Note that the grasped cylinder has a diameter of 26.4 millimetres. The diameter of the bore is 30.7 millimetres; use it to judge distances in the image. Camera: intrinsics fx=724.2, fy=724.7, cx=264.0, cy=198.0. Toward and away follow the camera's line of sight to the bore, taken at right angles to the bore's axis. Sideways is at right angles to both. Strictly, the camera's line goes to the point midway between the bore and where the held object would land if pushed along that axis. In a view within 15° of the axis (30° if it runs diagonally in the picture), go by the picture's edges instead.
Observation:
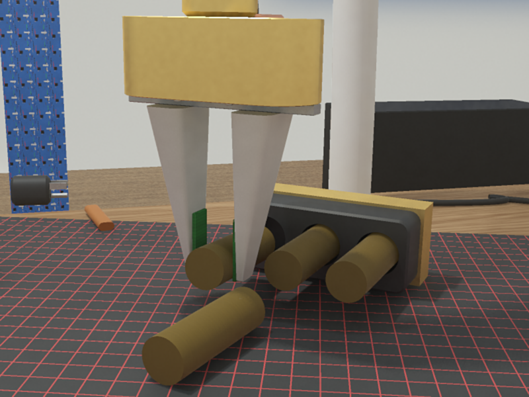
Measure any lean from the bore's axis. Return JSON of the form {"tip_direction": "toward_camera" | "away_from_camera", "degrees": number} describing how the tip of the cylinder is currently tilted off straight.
{"tip_direction": "away_from_camera", "degrees": 5}

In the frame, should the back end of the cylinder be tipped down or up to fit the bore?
down

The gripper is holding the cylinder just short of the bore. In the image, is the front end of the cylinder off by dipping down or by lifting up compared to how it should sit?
down

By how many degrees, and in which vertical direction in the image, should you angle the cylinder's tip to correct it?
2° up
